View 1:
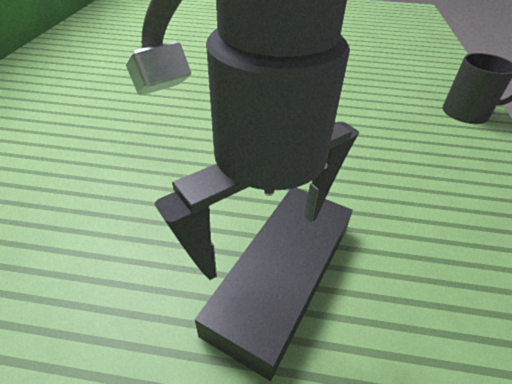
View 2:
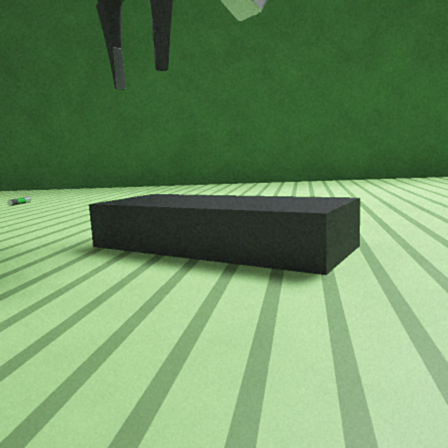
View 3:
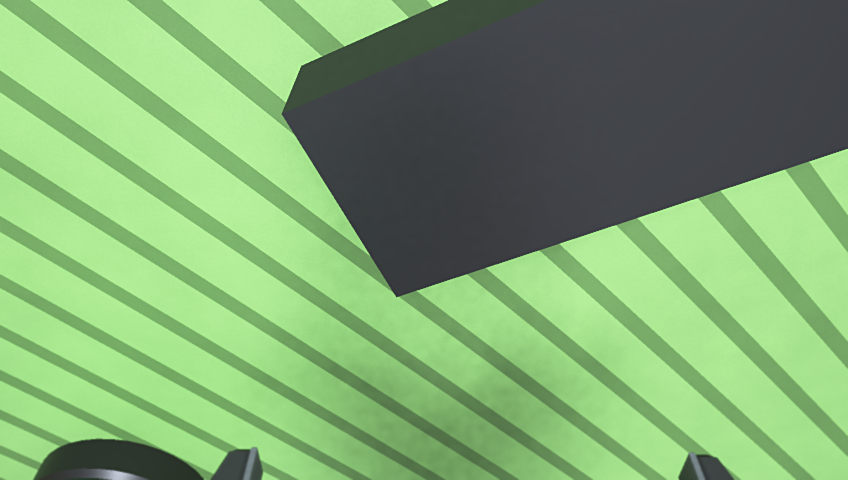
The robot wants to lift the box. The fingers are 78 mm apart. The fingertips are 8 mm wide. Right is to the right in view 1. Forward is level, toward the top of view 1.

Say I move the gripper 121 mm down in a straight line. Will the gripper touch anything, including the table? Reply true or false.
true
